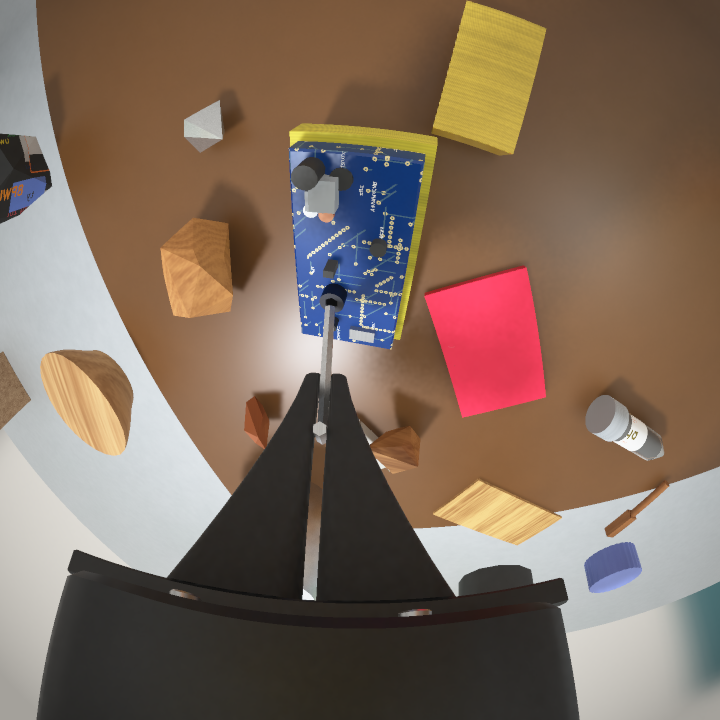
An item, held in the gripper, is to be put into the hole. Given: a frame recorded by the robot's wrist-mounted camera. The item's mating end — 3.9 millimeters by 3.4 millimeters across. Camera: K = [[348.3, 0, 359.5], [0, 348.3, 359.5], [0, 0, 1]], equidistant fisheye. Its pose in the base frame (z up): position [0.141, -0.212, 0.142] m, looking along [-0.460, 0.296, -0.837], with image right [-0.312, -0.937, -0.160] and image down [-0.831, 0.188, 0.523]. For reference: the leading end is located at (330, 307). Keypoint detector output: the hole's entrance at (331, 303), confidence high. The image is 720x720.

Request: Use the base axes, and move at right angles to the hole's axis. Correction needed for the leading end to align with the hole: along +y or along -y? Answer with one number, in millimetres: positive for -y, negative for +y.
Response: 0.1

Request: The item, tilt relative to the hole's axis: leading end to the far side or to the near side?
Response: near side

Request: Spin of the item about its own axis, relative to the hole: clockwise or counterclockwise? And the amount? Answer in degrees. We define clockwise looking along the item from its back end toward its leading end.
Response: Unclear from this view: somewhere between 13° clockwise and 16° counterclockwise. A closer look or another angle would help.

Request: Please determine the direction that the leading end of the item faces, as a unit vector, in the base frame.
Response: [0.60, -0.09, -0.80]

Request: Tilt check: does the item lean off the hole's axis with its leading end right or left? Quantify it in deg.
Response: left, 14°

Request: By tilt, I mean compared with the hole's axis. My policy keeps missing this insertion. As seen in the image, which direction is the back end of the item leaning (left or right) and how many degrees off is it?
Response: Right, 14 degrees

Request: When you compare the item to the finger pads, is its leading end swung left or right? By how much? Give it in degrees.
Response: 0°

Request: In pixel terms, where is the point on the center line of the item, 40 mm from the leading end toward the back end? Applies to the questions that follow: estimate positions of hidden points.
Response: (323, 423)

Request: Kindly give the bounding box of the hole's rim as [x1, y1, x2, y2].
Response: [326, 298, 337, 307]

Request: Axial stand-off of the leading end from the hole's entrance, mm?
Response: 1.9 mm

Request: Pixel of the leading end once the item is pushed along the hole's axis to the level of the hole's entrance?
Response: (331, 303)

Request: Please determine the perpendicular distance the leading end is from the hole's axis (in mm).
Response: 0.2 mm
